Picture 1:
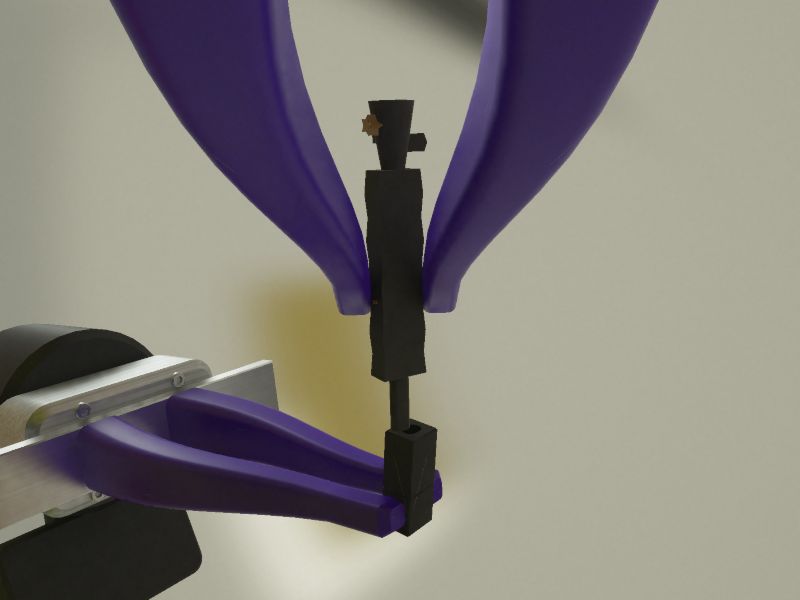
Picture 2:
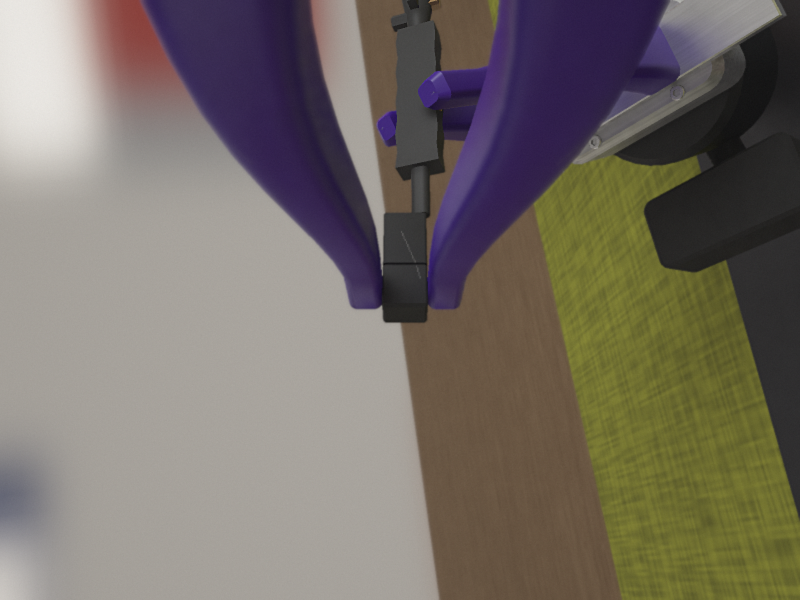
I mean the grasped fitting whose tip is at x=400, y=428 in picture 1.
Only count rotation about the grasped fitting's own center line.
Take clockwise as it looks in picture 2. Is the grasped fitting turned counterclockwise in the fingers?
no

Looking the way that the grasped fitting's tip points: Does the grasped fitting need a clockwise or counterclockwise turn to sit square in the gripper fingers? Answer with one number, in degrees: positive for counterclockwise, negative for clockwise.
-32

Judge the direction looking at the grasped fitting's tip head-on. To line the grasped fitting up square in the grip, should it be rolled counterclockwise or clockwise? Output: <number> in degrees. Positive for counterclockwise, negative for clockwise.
32
